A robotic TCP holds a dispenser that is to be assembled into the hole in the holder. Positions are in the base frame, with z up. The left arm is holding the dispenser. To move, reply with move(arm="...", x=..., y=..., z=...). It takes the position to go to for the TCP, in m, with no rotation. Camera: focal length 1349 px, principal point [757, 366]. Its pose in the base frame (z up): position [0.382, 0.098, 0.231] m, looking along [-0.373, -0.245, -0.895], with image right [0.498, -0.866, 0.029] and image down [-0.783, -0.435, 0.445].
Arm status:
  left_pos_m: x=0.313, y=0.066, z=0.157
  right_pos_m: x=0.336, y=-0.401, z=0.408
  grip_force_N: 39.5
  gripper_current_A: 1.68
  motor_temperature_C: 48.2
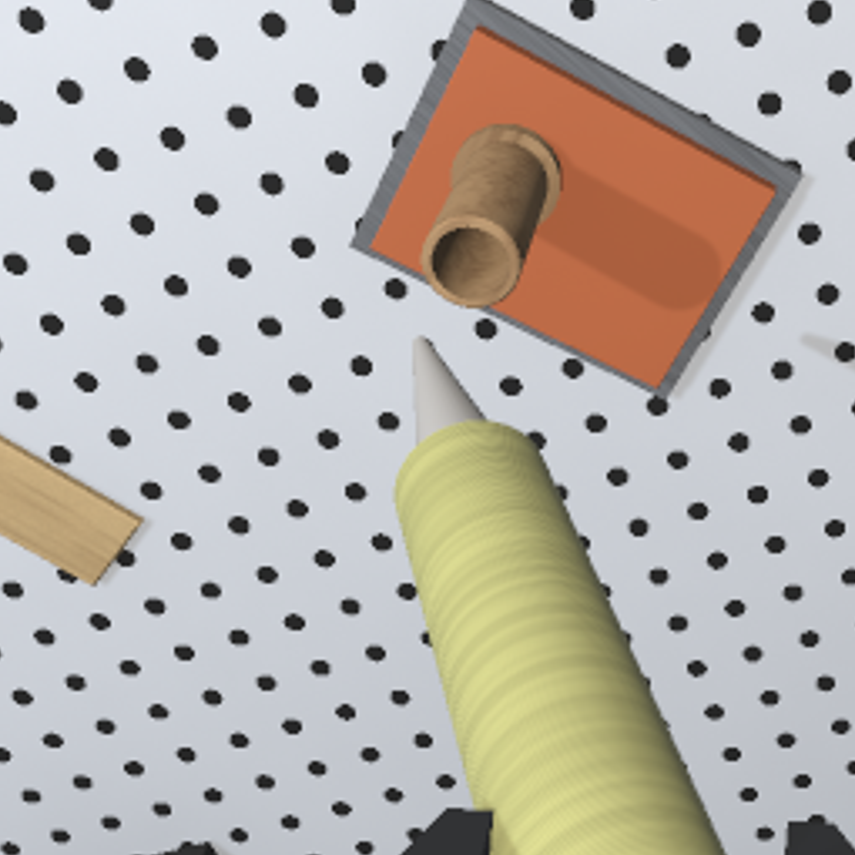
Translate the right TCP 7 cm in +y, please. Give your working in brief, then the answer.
Now at x=0.336, y=-0.401, z=0.408
Move by x=0.000, y=0.070, z=0.000
x: 0.336 + 0.000 = 0.336
y: -0.401 + 0.070 = -0.331
z: 0.408 + 0.000 = 0.408
Answer: move(arm="right", x=0.336, y=-0.331, z=0.408)

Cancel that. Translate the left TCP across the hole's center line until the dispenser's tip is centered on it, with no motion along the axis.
move(arm="left", x=0.315, y=0.064, z=0.157)
